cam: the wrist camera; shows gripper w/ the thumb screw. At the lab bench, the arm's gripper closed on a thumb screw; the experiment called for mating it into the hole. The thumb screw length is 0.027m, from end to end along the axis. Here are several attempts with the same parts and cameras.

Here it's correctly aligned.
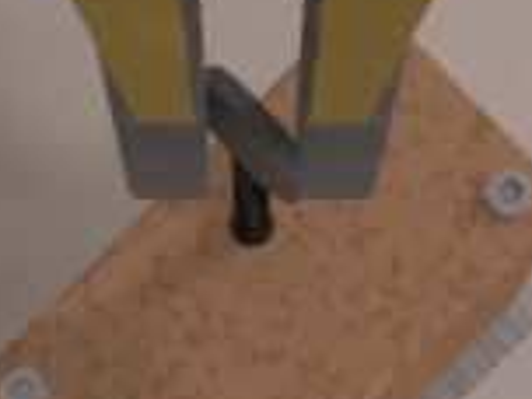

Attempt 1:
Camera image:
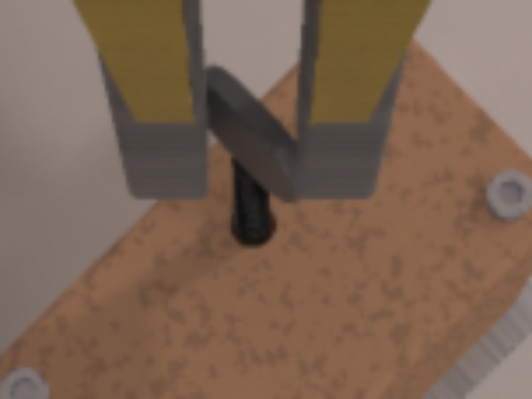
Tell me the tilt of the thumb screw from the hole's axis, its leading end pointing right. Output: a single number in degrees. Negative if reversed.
0
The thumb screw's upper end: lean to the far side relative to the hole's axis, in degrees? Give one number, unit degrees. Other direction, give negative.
0
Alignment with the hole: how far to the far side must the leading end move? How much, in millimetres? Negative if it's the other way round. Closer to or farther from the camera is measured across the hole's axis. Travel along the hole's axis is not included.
-0.1
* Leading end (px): (251, 223)
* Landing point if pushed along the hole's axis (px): (251, 223)

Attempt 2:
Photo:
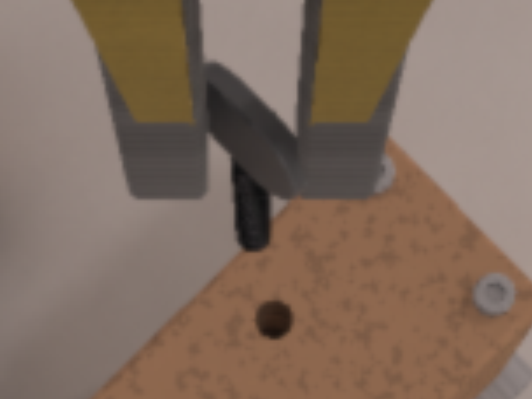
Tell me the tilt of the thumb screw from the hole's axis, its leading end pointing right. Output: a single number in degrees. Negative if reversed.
1
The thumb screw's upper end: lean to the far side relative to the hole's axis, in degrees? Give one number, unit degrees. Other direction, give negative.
5
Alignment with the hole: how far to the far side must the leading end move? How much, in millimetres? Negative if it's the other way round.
-1.4
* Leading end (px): (253, 236)
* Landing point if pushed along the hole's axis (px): (253, 307)

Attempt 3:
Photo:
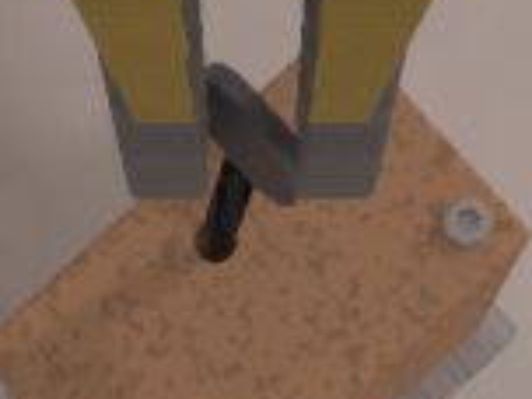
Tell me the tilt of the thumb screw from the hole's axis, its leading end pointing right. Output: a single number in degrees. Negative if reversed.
-8
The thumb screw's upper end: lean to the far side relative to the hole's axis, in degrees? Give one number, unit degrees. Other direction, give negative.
-1
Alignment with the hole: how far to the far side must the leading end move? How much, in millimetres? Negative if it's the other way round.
-0.6
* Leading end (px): (222, 222)
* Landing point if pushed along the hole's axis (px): (223, 235)

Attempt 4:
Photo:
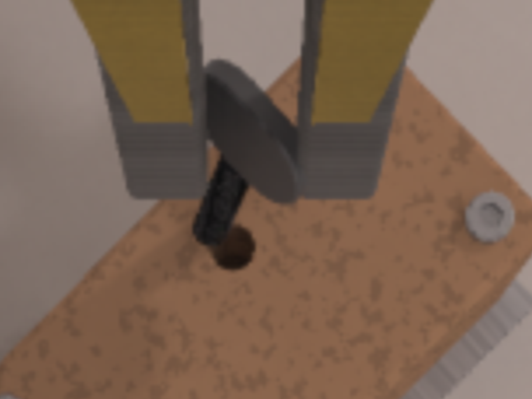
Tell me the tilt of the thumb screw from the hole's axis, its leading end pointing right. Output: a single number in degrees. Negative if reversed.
-13
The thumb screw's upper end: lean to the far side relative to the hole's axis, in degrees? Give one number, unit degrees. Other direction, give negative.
6
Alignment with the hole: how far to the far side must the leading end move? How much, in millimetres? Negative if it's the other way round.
-1.9
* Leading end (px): (209, 230)
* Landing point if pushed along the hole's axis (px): (209, 232)

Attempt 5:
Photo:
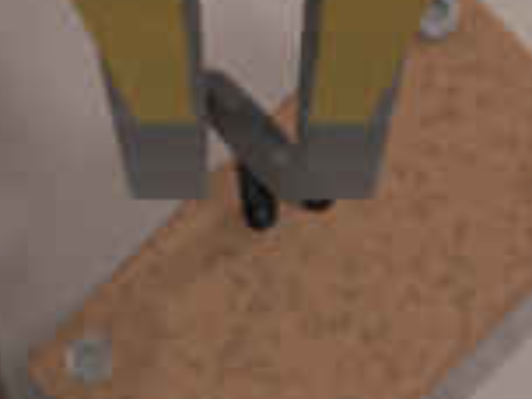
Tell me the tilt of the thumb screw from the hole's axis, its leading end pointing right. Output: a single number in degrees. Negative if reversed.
2
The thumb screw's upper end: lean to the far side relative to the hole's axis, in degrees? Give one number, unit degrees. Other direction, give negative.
0
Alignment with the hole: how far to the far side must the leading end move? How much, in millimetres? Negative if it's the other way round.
3.3
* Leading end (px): (260, 214)
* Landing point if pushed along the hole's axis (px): (260, 214)
